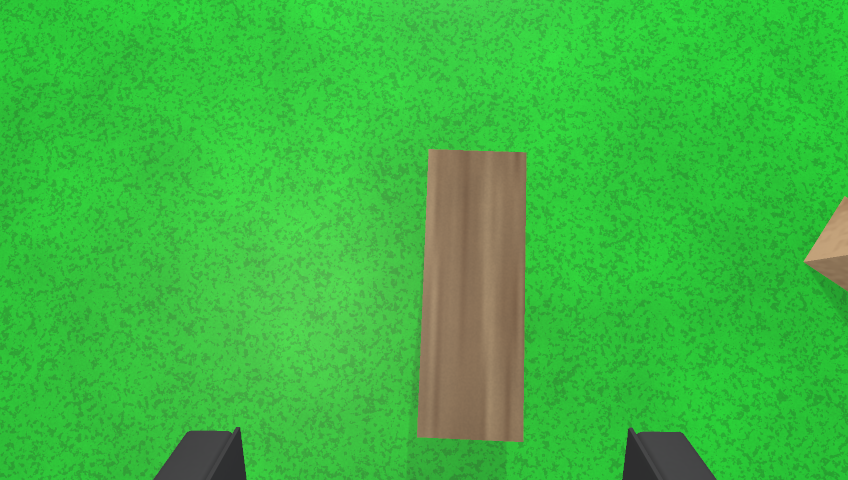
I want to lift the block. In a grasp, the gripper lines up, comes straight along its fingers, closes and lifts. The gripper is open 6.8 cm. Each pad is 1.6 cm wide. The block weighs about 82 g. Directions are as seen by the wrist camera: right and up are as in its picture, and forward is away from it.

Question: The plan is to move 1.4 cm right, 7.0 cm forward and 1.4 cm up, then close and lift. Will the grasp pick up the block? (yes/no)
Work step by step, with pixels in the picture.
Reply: Open fingertips: [367, 325] and [583, 324]
Their height above the table: 4.8 cm
Way in: clear.
Between the pads: nothing. They close 0.1 cm short of it.
Answer: no
